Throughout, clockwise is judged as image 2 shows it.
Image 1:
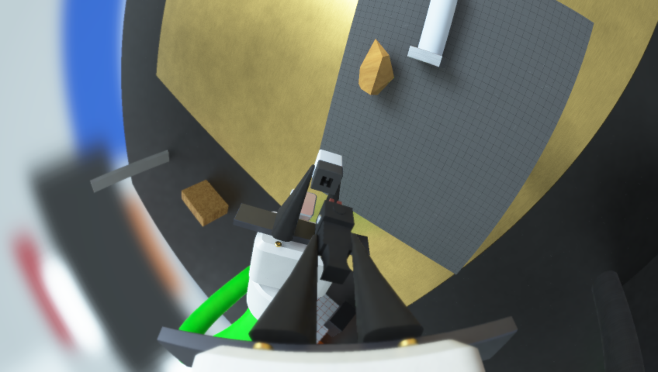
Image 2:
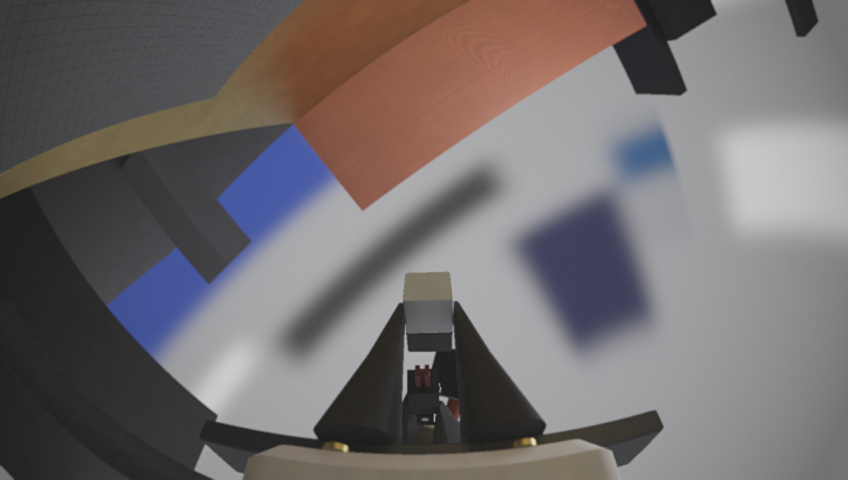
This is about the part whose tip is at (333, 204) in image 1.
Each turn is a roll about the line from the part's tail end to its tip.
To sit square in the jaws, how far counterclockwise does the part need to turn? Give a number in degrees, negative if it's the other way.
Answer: -23
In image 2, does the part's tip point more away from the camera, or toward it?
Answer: toward
